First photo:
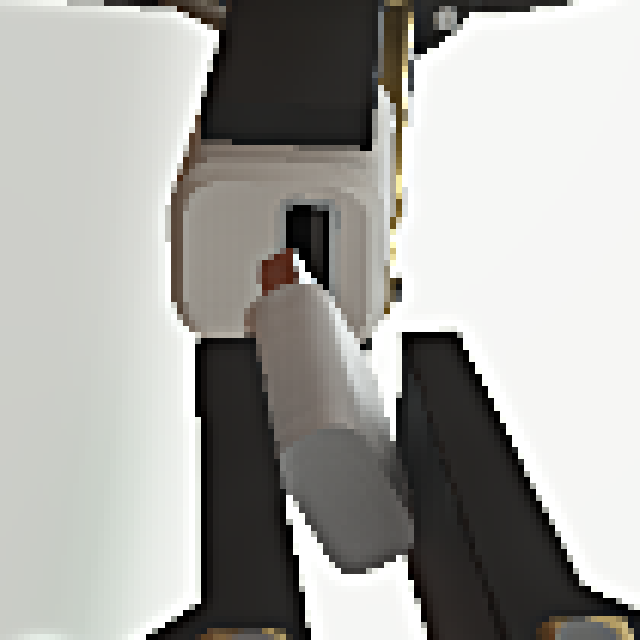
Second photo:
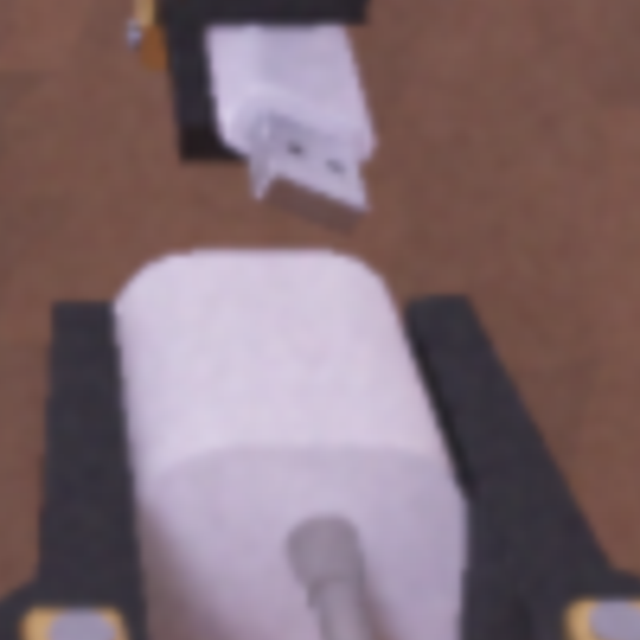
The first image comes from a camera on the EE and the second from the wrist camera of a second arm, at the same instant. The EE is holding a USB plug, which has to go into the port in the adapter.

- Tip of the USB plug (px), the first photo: (298, 297)
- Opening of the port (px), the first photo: (308, 252)
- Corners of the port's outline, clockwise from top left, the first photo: (287, 205), (330, 207), (329, 298), (287, 296)
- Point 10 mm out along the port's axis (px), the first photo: (302, 291)
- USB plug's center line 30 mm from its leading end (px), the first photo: (334, 448)
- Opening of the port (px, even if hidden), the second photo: (270, 330)
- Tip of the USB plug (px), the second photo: (311, 204)
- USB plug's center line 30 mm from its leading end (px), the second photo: (280, 51)
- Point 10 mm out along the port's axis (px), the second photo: (258, 279)
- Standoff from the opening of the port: 25.0 mm
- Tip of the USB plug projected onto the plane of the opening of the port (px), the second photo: (349, 324)
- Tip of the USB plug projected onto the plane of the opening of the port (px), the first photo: (314, 197)
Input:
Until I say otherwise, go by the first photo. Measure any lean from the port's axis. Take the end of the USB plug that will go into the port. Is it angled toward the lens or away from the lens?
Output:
Away from the lens
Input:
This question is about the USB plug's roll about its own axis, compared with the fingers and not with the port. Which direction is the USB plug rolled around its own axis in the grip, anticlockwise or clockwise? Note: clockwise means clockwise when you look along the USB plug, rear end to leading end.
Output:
Anticlockwise
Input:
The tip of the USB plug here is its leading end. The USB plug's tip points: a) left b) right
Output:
a
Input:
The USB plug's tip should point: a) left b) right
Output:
b
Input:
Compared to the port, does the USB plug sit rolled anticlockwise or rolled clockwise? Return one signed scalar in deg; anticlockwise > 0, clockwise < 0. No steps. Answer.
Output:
27.2
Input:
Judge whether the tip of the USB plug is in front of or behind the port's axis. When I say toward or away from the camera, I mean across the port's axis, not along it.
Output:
In front
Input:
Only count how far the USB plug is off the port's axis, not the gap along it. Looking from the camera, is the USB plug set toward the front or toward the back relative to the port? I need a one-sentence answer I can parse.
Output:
It is set toward the front.
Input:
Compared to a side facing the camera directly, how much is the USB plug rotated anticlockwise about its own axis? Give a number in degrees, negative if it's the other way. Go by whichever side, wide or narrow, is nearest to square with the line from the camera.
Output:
15.1
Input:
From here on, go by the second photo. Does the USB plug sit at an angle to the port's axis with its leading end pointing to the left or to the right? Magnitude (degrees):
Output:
Left, 3.5°
